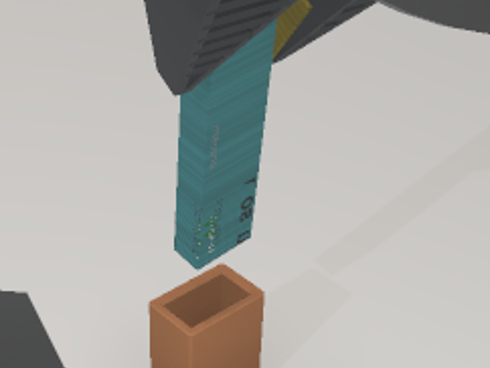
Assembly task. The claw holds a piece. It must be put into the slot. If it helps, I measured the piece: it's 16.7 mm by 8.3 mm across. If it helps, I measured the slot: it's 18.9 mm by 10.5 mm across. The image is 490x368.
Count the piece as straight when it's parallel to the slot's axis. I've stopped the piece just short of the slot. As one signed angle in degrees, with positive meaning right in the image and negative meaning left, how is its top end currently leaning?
2.2°
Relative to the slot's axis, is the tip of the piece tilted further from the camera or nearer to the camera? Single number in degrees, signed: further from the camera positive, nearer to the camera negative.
10.3
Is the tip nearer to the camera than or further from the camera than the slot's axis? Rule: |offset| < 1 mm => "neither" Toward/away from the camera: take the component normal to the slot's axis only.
further
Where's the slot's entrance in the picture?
(207, 296)
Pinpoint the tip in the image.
(212, 246)
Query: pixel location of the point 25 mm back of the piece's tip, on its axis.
(218, 168)
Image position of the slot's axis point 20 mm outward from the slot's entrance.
(208, 230)
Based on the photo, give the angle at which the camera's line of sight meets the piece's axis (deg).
42.5 degrees
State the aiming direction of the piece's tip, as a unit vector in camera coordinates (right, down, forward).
[-0.05, 0.67, 0.74]
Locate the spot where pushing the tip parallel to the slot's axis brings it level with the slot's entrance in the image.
(211, 289)
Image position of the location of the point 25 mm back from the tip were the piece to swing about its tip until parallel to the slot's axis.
(214, 156)
